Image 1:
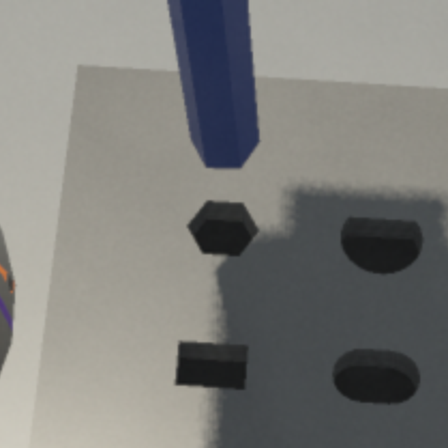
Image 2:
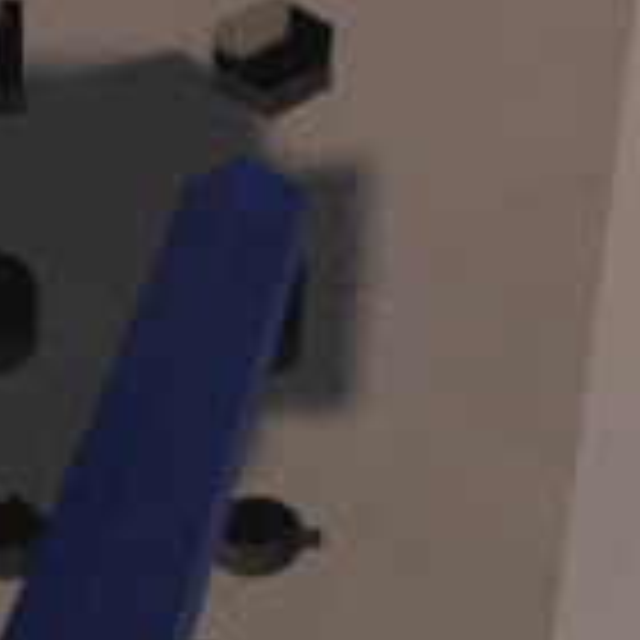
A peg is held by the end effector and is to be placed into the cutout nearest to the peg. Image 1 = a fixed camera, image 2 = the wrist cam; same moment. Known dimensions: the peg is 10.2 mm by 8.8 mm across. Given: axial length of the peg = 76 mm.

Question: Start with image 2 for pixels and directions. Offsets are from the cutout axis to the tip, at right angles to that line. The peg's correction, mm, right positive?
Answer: 3.5 mm
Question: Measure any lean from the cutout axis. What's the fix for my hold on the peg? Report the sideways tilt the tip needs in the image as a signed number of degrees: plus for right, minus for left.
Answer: -10°
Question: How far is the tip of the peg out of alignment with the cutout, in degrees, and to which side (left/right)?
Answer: 10 degrees, right
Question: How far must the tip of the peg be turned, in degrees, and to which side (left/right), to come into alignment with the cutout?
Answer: 10 degrees, left
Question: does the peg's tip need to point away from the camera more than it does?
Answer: no
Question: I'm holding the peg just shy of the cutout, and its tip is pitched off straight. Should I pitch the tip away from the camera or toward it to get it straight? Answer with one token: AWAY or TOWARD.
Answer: TOWARD
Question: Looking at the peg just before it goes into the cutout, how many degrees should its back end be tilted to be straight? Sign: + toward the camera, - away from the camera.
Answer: -5°
